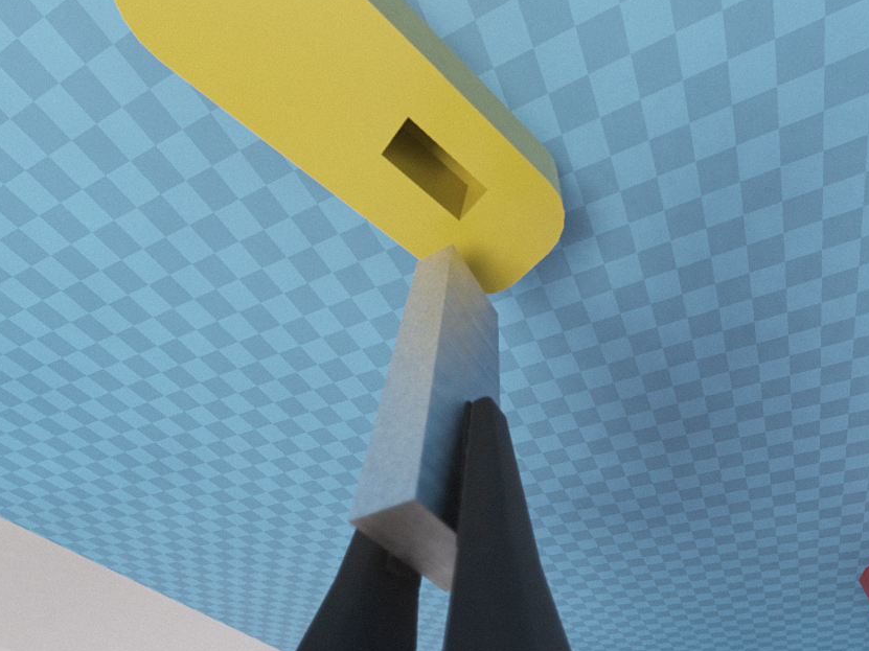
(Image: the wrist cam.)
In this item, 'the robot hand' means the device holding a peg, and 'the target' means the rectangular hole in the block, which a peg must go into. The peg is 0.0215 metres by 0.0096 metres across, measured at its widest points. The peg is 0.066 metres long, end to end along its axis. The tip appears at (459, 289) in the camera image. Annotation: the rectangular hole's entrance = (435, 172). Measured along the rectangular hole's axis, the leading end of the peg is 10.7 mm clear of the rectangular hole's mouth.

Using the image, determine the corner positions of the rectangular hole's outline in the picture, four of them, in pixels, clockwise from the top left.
(407, 116), (488, 189), (459, 221), (380, 154)
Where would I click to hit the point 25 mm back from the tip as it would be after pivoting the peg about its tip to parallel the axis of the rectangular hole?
(446, 356)
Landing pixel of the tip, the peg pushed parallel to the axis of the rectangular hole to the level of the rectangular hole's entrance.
(463, 266)
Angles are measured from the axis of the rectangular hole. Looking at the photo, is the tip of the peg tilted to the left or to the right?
To the left.
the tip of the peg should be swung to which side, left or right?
right
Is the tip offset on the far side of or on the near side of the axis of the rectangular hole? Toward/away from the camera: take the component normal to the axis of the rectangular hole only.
Far side
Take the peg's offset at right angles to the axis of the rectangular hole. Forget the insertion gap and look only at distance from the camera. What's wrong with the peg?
Too far from the camera.
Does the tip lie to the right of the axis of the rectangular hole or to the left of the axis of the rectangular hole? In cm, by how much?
Right, 1.24 cm
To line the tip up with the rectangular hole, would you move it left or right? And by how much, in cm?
Left, 1.24 cm
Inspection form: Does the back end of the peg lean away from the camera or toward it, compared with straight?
The back end leans 2° toward the camera.
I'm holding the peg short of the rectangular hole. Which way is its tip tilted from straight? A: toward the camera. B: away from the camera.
B
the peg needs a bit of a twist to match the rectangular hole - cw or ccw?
ccw
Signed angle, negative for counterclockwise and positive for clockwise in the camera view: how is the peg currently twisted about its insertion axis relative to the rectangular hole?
19°
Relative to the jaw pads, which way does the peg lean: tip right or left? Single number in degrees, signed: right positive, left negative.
0
